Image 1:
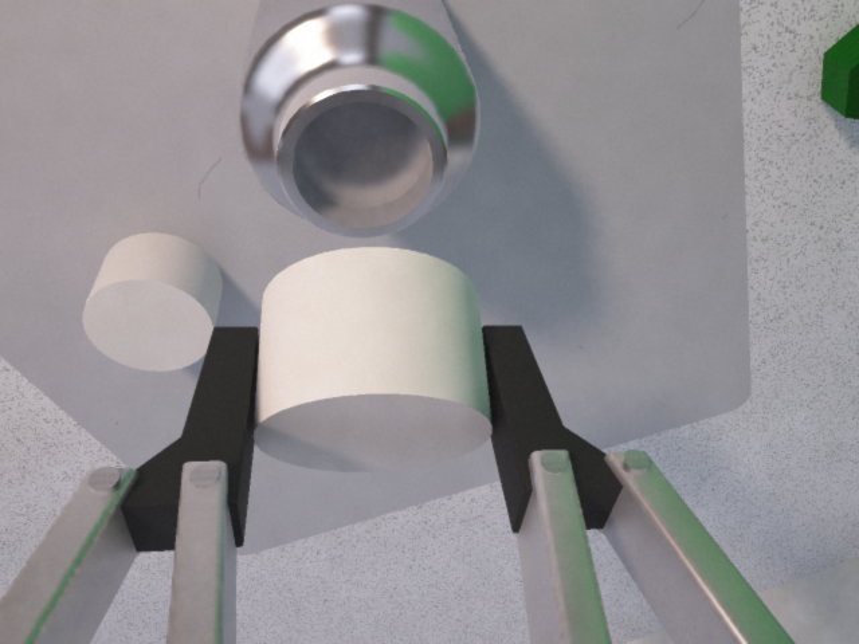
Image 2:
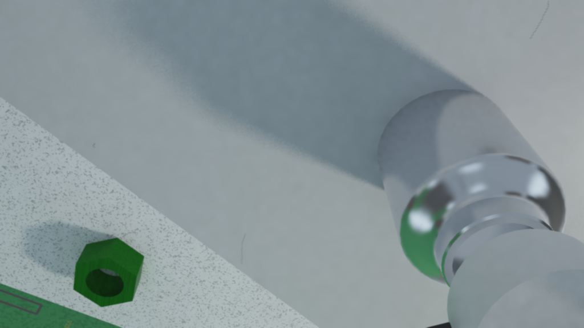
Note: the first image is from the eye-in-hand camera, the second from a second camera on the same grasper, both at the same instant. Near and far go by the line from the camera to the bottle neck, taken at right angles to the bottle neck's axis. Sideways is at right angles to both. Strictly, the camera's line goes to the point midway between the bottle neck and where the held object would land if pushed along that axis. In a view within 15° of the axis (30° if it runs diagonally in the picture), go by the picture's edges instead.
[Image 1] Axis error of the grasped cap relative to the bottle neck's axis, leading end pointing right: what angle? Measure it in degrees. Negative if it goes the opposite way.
+3
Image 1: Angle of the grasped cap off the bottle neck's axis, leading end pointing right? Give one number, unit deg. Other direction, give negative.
+3
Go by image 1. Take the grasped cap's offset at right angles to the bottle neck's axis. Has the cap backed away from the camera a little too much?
Yes
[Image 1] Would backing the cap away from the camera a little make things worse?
Yes
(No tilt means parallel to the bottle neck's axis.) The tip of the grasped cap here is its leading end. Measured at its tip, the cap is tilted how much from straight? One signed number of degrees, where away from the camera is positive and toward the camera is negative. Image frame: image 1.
-20°
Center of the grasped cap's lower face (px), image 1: [371, 307]
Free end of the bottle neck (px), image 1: [363, 169]
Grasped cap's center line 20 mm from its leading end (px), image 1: [373, 390]
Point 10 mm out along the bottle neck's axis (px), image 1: [365, 190]
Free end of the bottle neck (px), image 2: [500, 261]
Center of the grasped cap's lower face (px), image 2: [530, 306]
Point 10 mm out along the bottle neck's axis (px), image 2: [510, 280]
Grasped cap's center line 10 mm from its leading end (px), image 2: [542, 322]
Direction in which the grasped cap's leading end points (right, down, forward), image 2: [0.11, -0.19, 0.98]
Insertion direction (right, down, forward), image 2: [0.00, -0.50, 0.87]
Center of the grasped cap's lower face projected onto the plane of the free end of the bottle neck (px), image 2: [490, 231]
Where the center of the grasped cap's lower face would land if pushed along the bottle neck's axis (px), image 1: [365, 219]
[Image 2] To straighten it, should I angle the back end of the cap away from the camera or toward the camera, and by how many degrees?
Away from the camera, 20 degrees
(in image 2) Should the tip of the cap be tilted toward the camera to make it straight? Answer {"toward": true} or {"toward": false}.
{"toward": true}
